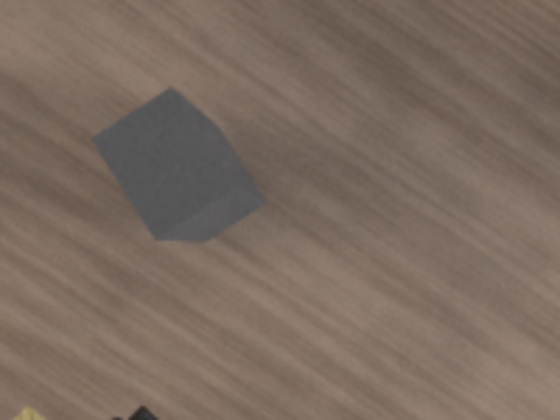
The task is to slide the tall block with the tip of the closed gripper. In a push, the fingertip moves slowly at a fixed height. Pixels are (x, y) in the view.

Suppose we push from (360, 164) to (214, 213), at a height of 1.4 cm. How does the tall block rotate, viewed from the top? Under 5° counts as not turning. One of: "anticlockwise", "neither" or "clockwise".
clockwise
